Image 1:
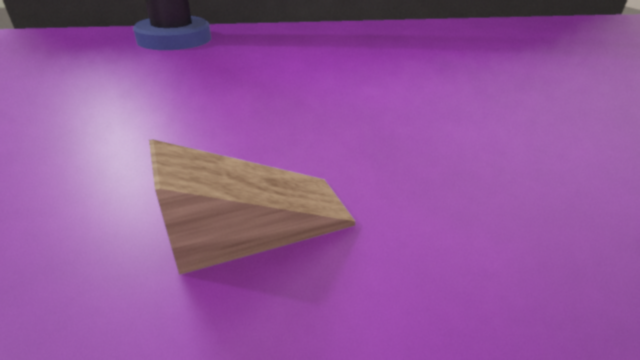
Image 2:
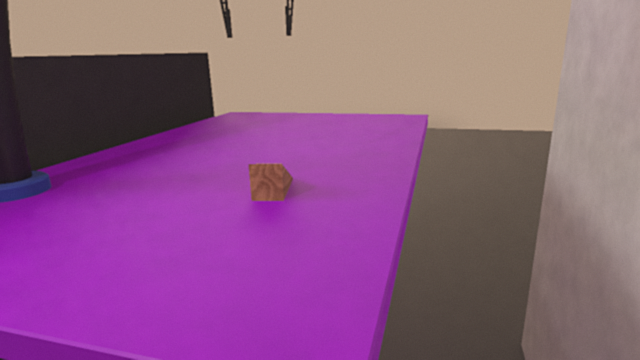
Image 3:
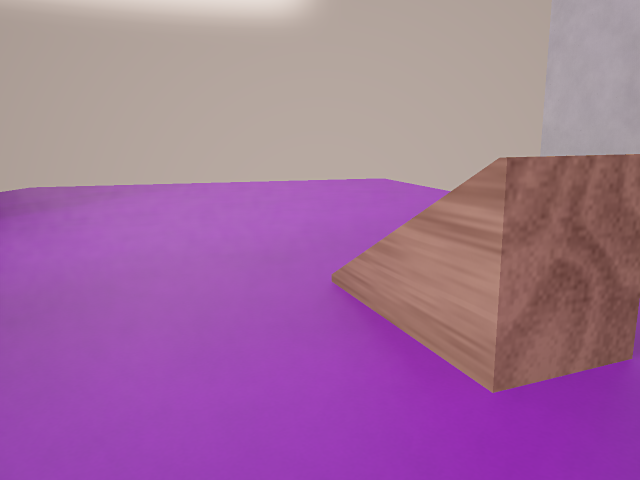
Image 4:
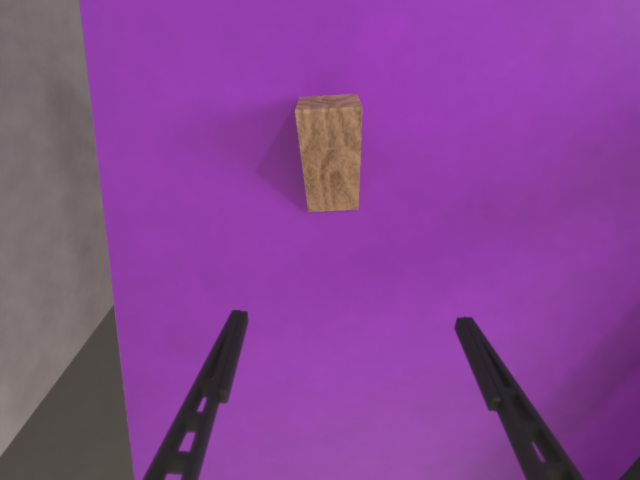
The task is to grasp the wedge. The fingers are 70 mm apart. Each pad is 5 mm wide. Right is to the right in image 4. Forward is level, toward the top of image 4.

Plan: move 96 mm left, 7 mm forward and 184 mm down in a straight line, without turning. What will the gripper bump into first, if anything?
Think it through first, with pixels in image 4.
Path of the gripper's tip: (351, 319) to (207, 147)
Height above the table: 200 mm to 16 mm
Nothing is in the way.
Answer: Nothing
